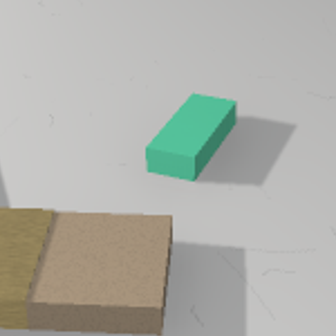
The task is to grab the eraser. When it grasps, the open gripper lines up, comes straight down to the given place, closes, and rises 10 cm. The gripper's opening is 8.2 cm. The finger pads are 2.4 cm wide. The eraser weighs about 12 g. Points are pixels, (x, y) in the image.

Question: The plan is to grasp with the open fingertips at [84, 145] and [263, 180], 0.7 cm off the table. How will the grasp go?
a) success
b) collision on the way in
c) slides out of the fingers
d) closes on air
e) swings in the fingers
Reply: a
